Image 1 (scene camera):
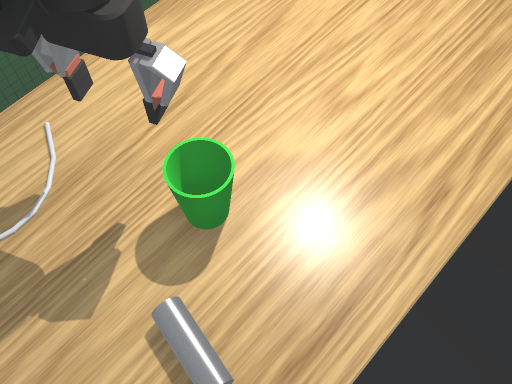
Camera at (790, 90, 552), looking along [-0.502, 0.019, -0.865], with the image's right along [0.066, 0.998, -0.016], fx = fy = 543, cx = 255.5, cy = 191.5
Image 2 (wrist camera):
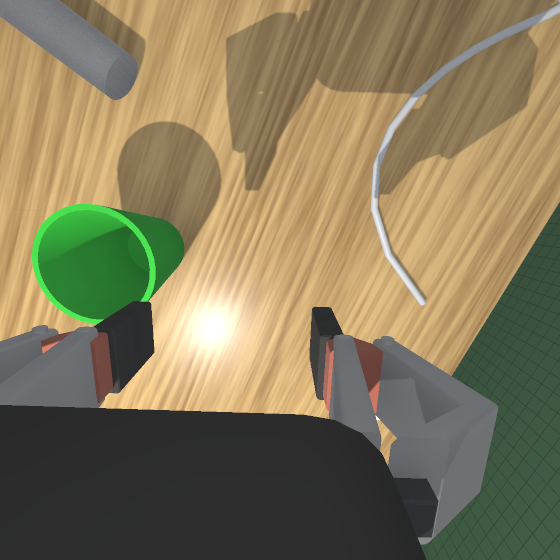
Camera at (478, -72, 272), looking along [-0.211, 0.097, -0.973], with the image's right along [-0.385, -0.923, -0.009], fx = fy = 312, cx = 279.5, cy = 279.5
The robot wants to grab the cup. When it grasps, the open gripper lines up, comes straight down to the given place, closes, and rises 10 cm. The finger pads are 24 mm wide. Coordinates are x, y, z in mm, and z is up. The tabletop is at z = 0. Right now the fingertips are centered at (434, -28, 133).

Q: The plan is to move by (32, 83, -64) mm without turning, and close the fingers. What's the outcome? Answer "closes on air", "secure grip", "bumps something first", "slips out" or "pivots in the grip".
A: secure grip

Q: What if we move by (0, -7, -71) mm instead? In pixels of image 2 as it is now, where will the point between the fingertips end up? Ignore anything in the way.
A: (256, 287)

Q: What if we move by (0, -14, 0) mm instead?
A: (258, 320)
